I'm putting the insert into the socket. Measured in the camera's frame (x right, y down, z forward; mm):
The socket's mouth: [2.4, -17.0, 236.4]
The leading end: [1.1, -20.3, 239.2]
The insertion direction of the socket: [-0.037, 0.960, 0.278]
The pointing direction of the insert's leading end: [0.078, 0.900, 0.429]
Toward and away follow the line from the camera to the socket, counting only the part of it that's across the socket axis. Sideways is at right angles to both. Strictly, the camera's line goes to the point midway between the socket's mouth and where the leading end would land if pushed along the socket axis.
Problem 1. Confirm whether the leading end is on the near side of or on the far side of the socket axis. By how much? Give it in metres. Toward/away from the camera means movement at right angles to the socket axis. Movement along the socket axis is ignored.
0.0036 m to the far side

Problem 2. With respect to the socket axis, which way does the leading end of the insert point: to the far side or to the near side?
Far side

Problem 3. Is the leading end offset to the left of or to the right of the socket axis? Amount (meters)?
0.0014 m left

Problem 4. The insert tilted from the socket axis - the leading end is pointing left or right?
Right
